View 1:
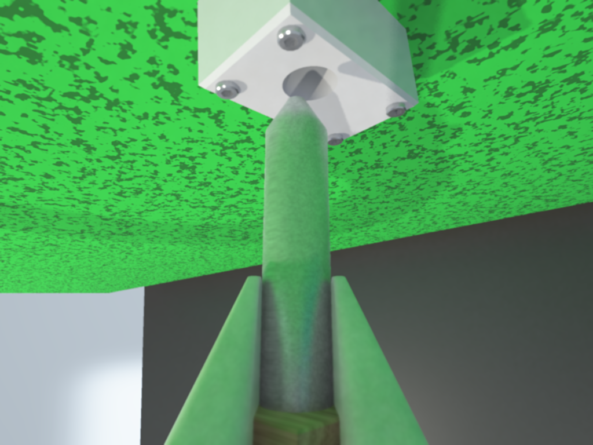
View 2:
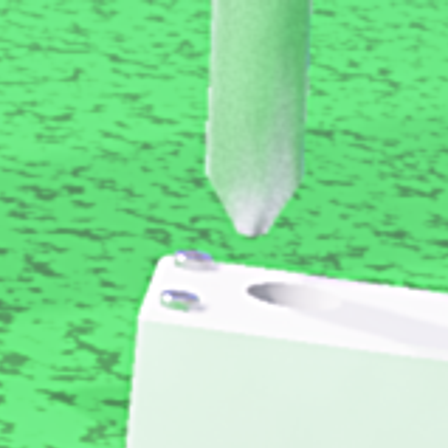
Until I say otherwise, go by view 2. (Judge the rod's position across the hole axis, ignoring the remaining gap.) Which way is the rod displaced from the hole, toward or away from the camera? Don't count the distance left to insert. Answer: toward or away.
away
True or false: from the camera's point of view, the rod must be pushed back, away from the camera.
False
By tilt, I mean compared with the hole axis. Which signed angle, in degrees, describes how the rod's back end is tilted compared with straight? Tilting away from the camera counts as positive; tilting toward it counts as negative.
-3°
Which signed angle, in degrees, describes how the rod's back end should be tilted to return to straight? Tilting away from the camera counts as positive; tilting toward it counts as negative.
+3°
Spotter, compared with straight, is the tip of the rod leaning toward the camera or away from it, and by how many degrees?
Away from the camera, 3°
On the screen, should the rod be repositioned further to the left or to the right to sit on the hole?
It should be repositioned further to the right.
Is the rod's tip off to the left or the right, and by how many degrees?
The right, 3°
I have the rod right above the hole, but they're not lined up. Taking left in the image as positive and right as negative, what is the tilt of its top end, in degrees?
3°
